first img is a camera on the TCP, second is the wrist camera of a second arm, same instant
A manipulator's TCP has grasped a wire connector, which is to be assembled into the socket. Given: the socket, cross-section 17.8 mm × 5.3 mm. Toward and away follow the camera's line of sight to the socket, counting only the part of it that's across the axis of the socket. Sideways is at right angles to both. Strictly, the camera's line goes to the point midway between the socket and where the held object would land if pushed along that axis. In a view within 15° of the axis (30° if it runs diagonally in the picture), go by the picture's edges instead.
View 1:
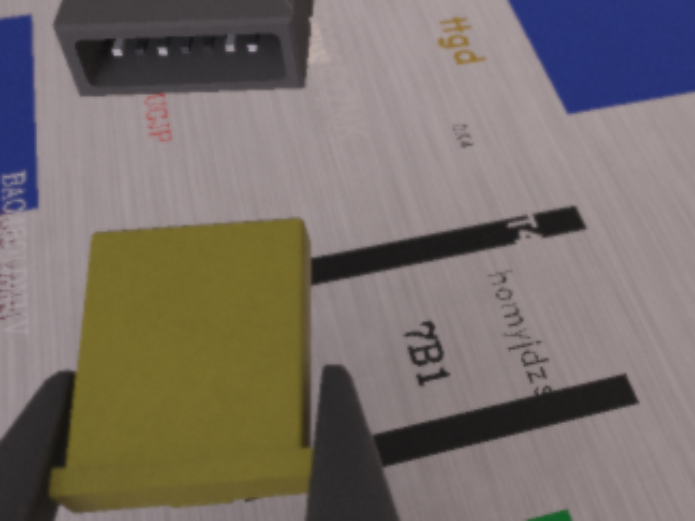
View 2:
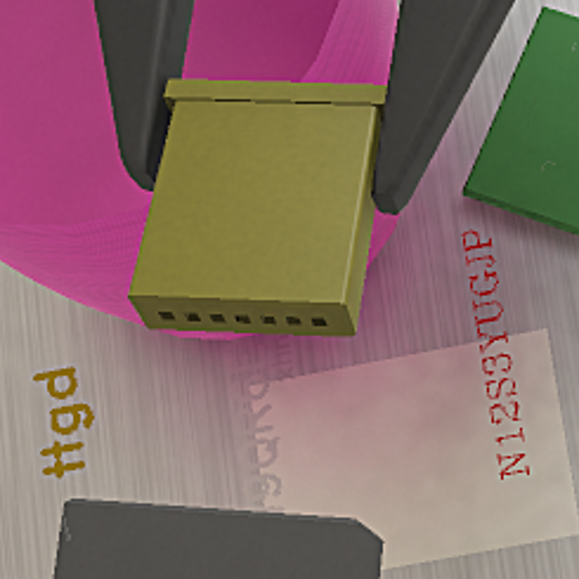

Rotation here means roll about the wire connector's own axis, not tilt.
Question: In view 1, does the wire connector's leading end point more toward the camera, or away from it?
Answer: Away
